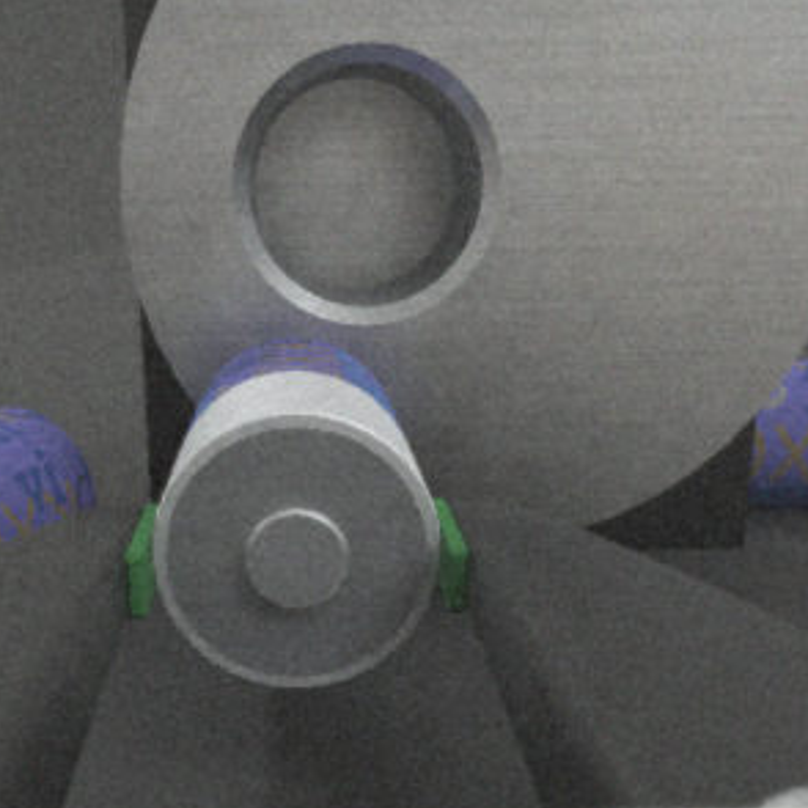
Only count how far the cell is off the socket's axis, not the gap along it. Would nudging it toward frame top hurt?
No

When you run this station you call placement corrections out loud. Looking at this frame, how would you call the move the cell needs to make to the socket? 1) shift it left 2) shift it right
2

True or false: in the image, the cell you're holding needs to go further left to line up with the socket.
False
